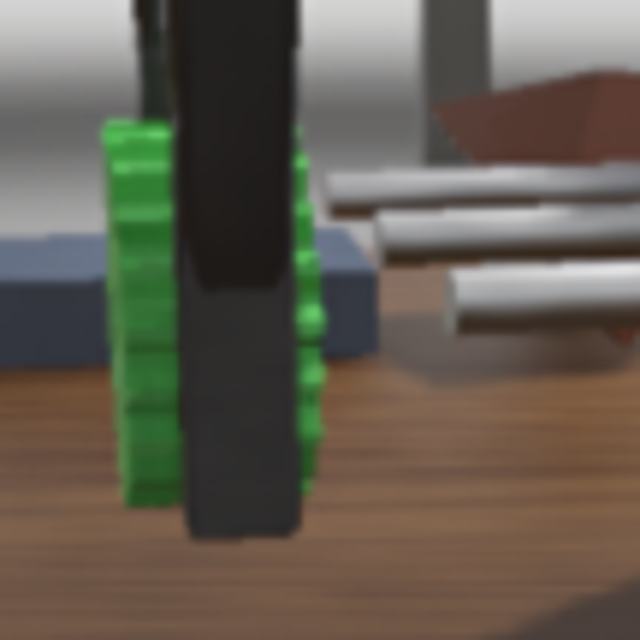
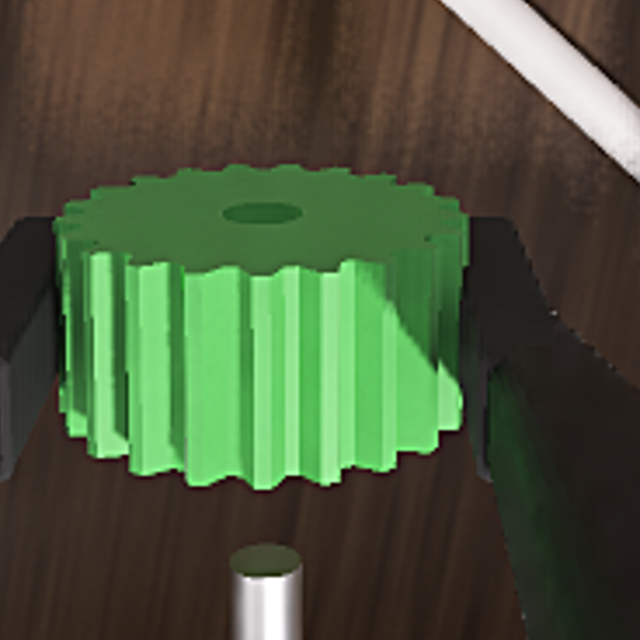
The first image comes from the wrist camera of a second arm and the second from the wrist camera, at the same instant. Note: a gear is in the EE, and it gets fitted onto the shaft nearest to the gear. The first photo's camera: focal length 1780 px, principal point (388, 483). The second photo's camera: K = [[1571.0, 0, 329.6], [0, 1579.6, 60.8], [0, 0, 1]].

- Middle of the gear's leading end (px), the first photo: (295, 311)
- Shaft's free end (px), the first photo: (450, 303)
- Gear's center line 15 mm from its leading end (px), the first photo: (129, 318)
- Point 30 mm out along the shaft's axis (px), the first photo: (123, 316)
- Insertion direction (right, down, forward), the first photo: [0.98, -0.06, 0.18]
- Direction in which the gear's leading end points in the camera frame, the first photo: [0.98, -0.06, 0.18]
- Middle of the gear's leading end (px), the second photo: (264, 400)
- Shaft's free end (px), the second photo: (265, 561)
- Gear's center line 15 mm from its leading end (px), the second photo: (262, 228)
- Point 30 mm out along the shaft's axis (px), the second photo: (262, 222)
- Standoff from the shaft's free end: 14.5 mm
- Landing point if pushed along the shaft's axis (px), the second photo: (265, 560)
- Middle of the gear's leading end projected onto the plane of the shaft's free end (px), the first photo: (450, 305)
